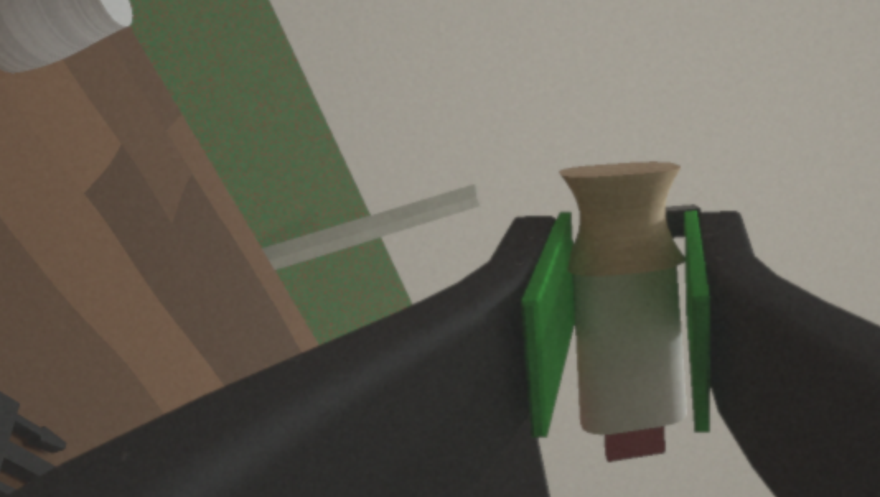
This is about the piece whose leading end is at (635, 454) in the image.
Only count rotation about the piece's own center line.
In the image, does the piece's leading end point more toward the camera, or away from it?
away
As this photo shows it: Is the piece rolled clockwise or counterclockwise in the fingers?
counterclockwise
